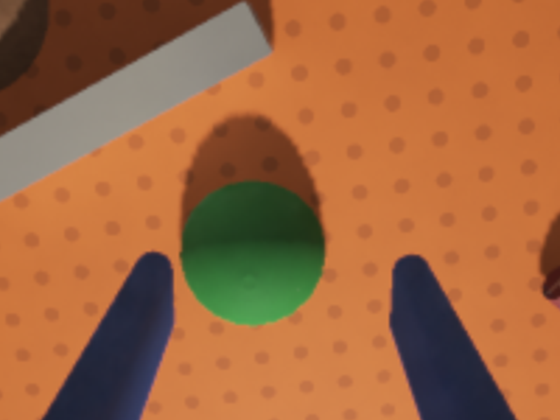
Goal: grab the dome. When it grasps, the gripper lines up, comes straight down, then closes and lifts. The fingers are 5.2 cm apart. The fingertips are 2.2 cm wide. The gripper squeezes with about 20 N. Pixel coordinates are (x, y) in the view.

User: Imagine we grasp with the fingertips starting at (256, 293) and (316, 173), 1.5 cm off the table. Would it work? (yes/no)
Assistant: no
